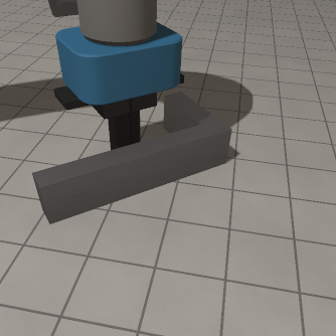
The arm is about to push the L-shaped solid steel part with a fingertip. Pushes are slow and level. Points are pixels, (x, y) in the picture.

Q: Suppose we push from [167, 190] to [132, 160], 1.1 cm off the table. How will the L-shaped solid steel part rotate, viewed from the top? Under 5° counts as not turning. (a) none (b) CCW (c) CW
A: c
